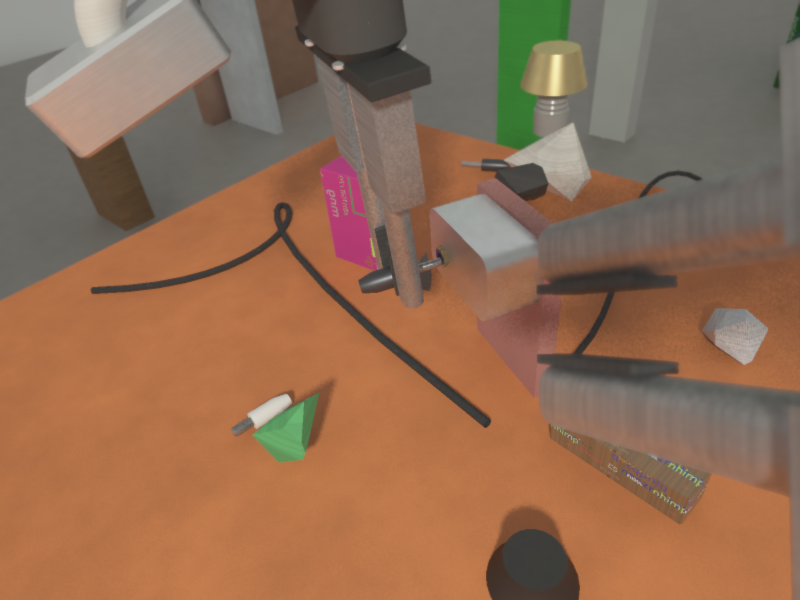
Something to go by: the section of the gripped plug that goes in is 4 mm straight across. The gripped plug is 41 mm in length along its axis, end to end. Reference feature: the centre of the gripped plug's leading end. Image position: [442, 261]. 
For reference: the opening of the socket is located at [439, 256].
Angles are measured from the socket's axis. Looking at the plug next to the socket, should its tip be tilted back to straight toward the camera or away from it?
Its tip should be tilted back away from the camera.

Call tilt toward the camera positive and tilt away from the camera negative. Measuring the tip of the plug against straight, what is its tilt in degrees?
+16°

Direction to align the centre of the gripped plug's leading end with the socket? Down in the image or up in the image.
Up

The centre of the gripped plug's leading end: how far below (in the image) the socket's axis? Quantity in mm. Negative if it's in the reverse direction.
2.2

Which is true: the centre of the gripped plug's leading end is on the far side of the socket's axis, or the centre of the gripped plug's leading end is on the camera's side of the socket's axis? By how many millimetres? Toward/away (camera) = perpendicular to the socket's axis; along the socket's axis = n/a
Camera's side, 2.7 mm

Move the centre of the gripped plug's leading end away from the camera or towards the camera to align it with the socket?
Away

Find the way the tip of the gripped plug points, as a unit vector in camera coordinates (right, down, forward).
[0.95, -0.30, -0.02]

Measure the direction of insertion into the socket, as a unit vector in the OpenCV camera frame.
[0.92, -0.31, 0.26]

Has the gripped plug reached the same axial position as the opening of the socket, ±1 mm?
Yes

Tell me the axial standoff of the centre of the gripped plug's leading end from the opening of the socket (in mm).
0.5 mm

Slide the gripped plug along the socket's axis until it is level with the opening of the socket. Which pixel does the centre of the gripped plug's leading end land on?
[443, 260]

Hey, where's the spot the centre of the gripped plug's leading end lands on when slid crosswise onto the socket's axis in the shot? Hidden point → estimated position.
[438, 257]
